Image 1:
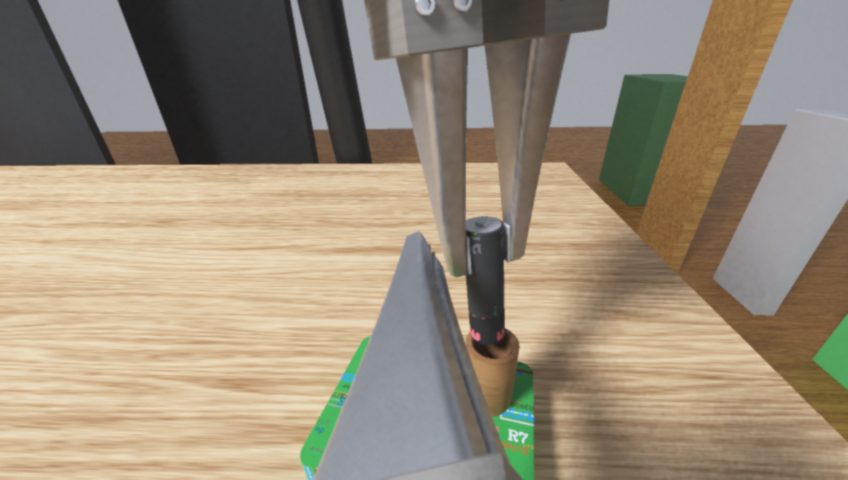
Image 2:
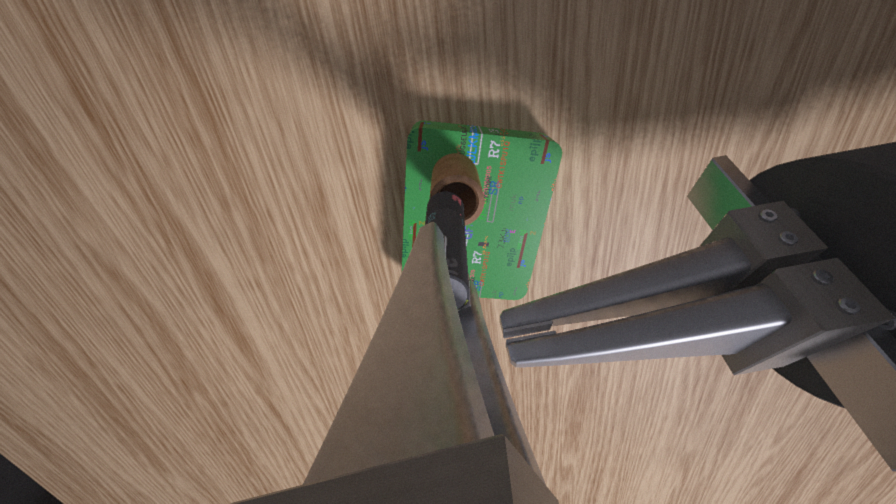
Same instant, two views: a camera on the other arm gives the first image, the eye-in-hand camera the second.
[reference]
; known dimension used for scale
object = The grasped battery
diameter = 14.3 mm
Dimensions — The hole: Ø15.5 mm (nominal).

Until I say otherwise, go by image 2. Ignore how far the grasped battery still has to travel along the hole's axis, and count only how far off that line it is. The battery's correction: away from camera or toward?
Toward the camera.
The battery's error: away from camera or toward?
Away from the camera.
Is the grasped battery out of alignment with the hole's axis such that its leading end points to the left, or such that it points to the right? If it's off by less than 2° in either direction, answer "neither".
neither
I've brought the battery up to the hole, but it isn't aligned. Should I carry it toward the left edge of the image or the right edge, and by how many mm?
The right edge, 4.5 mm
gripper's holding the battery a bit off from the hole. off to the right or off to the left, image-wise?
to the left
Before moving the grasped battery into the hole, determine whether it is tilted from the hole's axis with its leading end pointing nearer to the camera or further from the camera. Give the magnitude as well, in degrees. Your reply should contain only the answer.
Nearer, 6.0°
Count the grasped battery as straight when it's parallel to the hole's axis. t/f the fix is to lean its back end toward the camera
true
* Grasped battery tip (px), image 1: (487, 332)
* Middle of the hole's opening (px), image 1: (492, 342)
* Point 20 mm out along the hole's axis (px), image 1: (496, 303)
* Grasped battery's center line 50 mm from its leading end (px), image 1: (482, 224)
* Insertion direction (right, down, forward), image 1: [0.02, 0.86, 0.51]
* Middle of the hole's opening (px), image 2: (456, 202)
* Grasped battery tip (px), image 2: (445, 207)
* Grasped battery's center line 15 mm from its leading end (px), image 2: (444, 228)
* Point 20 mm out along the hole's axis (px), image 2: (458, 223)
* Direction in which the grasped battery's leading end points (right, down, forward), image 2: [0.00, -0.58, 0.81]
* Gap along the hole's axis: 0.0008 m
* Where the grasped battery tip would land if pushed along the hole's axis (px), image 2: (445, 207)
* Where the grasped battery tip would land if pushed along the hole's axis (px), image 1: (487, 334)
